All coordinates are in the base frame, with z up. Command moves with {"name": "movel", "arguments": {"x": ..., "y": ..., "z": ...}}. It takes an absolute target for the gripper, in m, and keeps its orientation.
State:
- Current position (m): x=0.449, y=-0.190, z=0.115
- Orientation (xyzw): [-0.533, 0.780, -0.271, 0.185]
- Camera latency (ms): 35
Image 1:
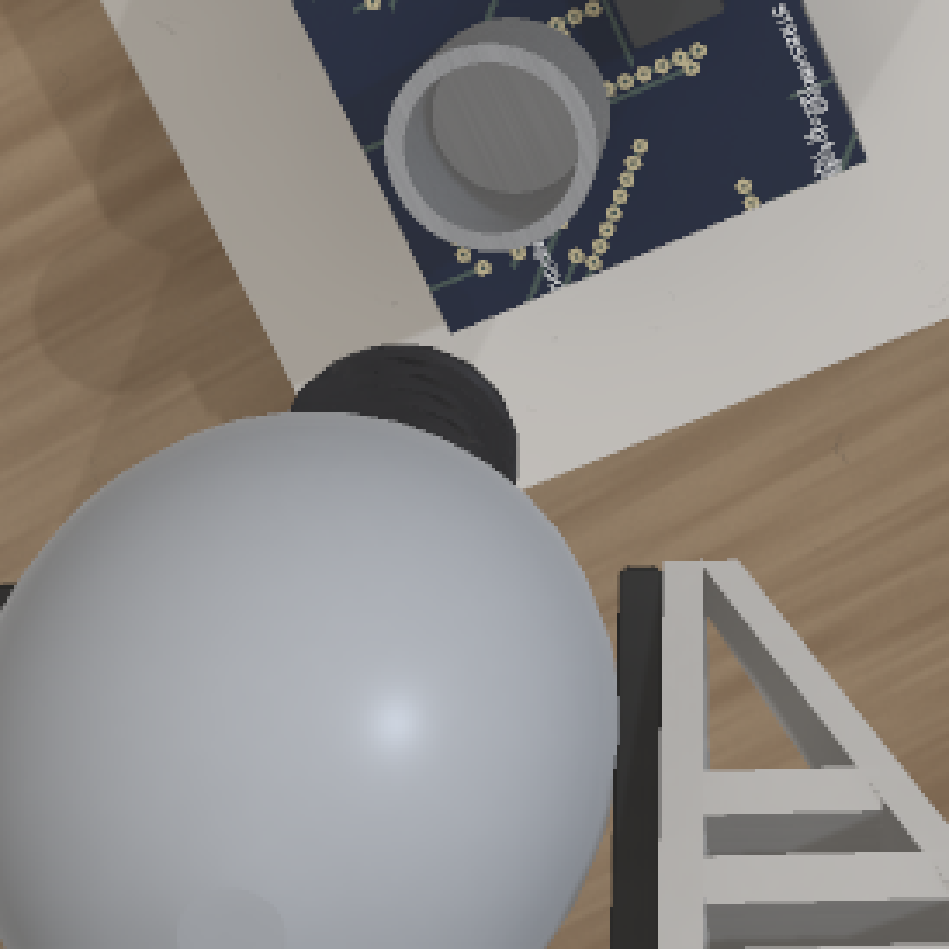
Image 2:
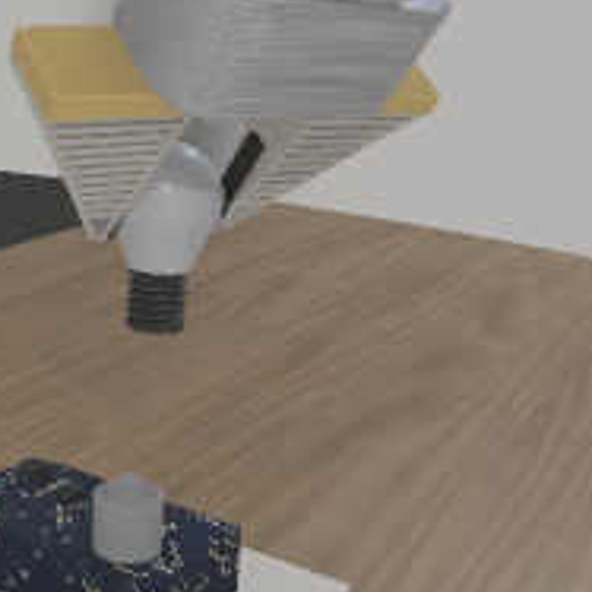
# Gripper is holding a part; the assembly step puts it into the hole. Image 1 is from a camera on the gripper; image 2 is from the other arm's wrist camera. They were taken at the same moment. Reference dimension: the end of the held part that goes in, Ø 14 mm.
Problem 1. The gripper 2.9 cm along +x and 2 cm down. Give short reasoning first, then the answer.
Now at x=0.449, y=-0.190, z=0.115
Move by x=0.029, y=0.000, z=-0.020
x: 0.449 + 0.029 = 0.478
y: -0.190 + 0.000 = -0.190
z: 0.115 - 0.020 = 0.095
So: {"name": "movel", "arguments": {"x": 0.478, "y": -0.190, "z": 0.095}}
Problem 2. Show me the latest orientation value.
[-0.533, 0.780, -0.271, 0.185]
